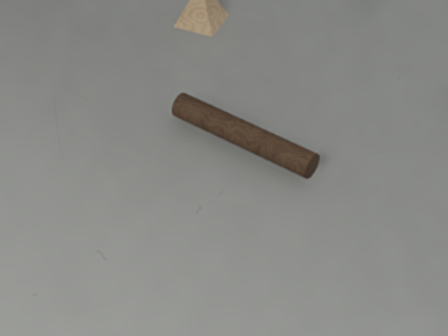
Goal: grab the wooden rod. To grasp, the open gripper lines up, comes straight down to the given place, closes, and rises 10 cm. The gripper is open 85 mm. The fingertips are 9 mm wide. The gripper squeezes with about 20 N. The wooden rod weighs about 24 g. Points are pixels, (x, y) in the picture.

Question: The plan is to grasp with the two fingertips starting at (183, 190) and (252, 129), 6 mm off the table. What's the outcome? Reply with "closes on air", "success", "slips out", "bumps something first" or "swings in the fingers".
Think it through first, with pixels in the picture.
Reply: Way in: clear.
The fingers overlap it by 14 mm from their tips.
Width at the pads: 19 mm
Once gripped, the pads press on it head-on.
Weight: about 24 g
Center of mass: (243, 134), 1 mm horizontally from the middle of where it's gripped
The pads can hold that.
Answer: success
